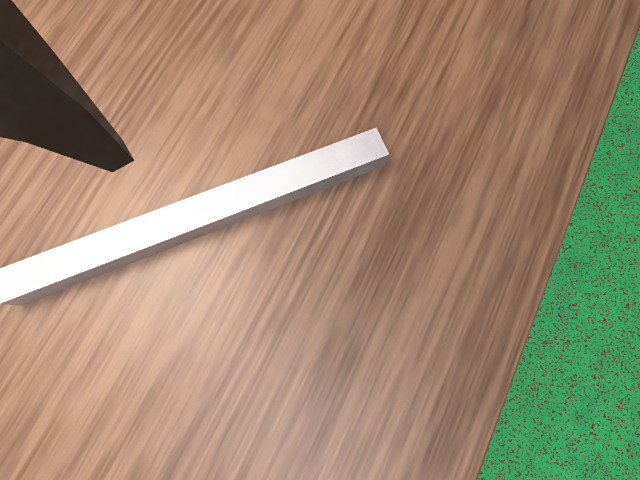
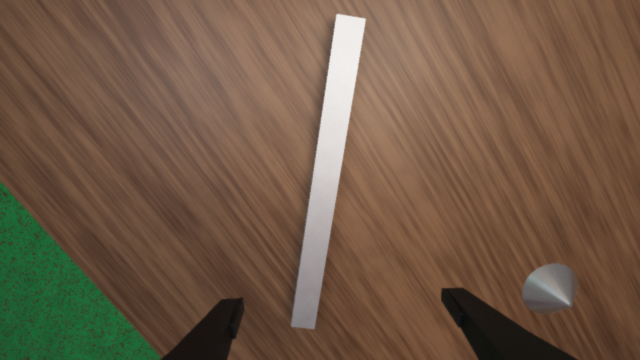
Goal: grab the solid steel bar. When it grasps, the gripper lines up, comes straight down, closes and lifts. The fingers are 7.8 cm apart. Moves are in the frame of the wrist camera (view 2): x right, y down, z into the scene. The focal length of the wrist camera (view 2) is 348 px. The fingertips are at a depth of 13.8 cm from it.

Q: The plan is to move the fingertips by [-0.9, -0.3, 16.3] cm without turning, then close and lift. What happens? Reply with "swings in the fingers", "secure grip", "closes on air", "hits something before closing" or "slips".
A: swings in the fingers

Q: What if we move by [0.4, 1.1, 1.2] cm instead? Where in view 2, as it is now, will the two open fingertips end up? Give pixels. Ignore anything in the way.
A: [260, 318] and [441, 309]

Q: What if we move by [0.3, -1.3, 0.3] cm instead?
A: [252, 268] and [444, 259]
